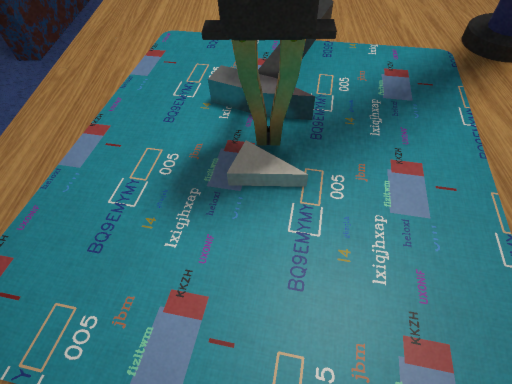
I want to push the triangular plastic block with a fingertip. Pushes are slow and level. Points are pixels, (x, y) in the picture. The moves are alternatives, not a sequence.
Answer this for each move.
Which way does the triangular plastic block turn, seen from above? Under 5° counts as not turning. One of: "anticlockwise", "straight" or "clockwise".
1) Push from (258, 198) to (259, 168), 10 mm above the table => straight
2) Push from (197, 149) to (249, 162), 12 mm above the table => straight
